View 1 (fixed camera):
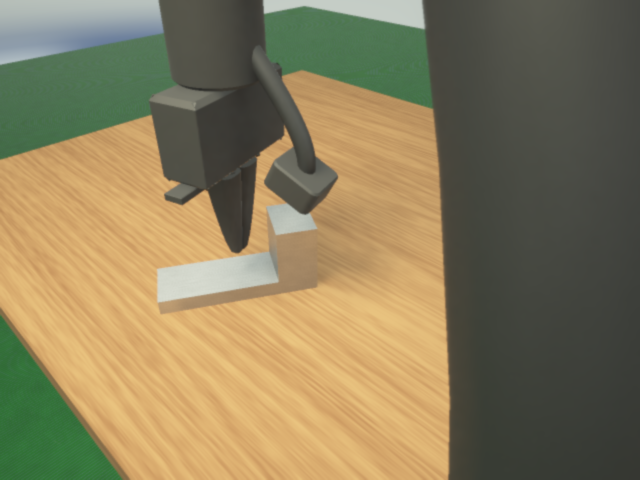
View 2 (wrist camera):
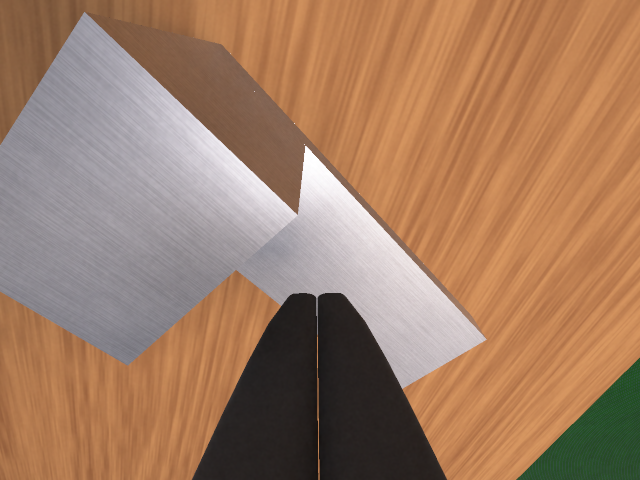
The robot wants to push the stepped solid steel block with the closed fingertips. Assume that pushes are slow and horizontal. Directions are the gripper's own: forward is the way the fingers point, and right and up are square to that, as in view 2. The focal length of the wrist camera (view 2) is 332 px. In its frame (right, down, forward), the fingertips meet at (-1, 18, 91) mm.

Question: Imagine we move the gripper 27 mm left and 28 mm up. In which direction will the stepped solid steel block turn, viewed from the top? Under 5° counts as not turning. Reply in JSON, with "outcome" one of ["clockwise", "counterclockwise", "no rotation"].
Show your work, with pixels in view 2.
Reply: The push goes from (316, 303) to (199, 211).
In view 2, it goes mostly left.
The center of mass is at (269, 229). Projected to the push's height, it's at (261, 258).
The push's line passes through the center of mass.
Pushing left, through the center of mass, slides it with almost no turn.
Answer: {"outcome": "no rotation"}
